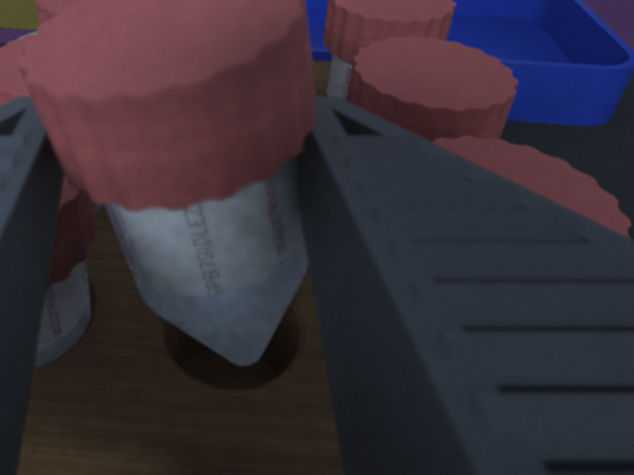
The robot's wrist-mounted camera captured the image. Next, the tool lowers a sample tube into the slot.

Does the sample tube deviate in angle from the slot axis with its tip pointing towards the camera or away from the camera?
Away
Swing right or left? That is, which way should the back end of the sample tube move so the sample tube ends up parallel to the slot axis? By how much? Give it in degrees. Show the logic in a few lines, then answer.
Tip at [244, 348]
50 mm back along its center line: [171, 71]
If it were straight, that would be at [265, 61]
The difference has a component of 92.7 px left
At about 9.32 px/mm, that's 92.7 / 9.32 = 9.9 mm
Its back end leans asin(9.9 / 50) = 11° that way, so its tip points right
=> 11° right
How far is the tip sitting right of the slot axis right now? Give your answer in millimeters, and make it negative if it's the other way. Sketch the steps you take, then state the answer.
Tip at [244, 348], slot at [230, 322]
Gap along the axis ≈ 6.8 mm
Pushed straight in, it lands at [242, 374]
Its miss has a component of 14.9 px right
Scale that way ≈ 5.97 px/mm
Offset = 14.9 / 5.97 = 2.5 mm
=> 2.5
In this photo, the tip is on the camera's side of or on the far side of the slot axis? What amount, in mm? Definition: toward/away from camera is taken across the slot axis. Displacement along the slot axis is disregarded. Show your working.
Tip at [244, 348], slot at [230, 322]
Gap along the axis ≈ 6.8 mm
Pushed straight in, it lands at [242, 374]
Its miss has a component of 50.0 px towards the camera
Scale that way ≈ 5.15 px/mm
Offset = 50.0 / 5.15 = 9.7 mm
=> 9.7 mm to the camera's side
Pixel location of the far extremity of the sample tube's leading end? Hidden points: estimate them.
[245, 332]
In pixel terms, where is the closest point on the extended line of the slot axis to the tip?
[231, 297]
